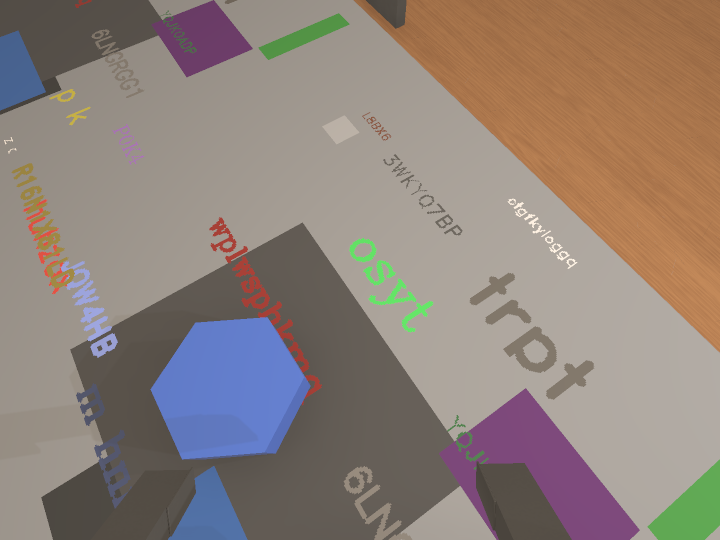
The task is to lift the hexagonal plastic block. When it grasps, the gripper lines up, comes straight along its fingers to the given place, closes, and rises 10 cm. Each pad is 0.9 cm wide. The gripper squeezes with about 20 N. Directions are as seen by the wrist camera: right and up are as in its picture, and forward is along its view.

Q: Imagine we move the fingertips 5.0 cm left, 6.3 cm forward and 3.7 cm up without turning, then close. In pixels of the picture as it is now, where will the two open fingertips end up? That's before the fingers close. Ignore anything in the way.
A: [141, 332] and [329, 328]

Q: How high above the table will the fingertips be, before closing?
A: 2.6 cm

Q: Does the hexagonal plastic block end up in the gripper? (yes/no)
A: no
